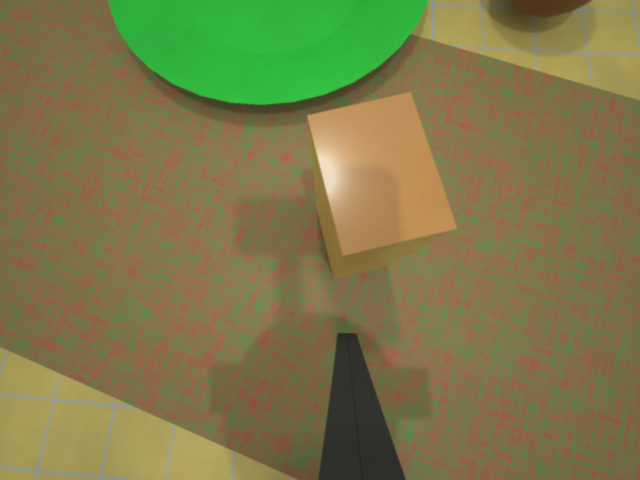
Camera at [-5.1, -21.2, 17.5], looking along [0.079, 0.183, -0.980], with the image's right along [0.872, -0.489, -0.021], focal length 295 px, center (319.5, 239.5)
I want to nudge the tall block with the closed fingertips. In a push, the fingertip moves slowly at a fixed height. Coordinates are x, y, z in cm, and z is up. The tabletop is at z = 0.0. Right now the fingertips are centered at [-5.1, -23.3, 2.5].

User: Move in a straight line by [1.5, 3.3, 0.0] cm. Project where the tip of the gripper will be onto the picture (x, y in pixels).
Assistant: [338, 264]

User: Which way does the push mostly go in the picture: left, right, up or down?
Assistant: up

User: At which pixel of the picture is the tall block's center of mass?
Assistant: [360, 215]

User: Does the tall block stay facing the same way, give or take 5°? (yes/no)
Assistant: no

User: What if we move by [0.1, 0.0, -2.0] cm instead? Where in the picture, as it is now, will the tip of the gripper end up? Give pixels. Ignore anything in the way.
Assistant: [345, 333]

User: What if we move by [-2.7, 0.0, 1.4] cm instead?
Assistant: [293, 375]

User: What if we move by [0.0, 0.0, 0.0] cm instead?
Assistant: [346, 339]

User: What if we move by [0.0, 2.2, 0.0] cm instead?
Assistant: [323, 297]

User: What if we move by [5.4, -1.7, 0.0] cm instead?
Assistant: [460, 314]
